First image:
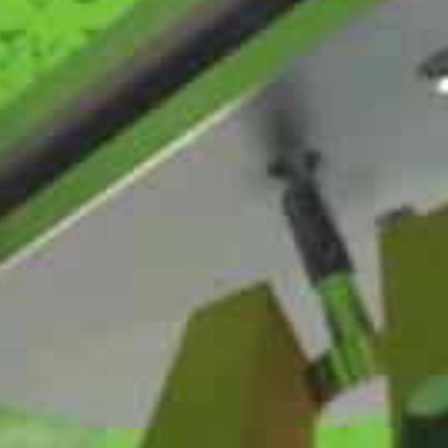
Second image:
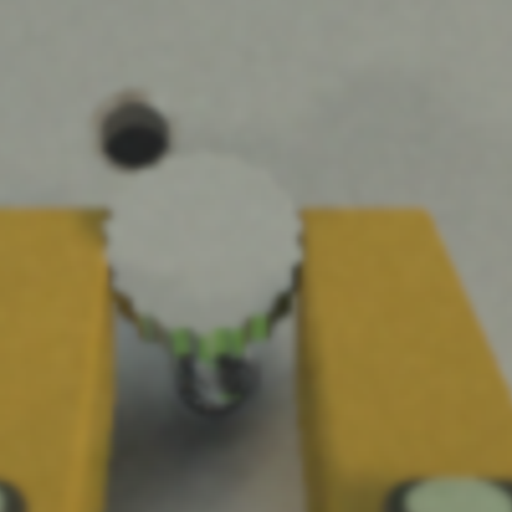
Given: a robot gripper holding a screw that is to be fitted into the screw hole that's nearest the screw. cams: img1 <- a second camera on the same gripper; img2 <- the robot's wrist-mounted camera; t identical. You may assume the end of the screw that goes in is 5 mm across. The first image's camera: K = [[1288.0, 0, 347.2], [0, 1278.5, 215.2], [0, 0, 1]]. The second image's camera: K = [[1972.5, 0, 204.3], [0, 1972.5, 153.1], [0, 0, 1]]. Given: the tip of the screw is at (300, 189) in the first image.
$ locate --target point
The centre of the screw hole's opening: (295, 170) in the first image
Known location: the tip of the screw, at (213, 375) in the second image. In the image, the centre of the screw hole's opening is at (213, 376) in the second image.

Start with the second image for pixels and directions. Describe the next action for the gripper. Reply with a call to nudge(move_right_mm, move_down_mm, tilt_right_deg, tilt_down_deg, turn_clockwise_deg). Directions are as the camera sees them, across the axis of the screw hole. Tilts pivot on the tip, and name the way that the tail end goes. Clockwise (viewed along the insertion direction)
nudge(0.0, -0.6, 2, 5, 0)
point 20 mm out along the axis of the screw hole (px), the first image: (347, 335)
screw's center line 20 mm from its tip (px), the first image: (364, 361)
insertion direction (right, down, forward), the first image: [-0.27, -0.82, 0.50]
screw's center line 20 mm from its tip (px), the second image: (205, 265)
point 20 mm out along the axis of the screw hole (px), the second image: (215, 293)
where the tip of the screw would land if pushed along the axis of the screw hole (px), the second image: (213, 385)
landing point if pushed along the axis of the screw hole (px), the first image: (293, 167)
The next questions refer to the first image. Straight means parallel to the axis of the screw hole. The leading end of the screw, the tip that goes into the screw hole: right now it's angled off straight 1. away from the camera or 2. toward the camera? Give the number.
2
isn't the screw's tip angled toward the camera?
yes
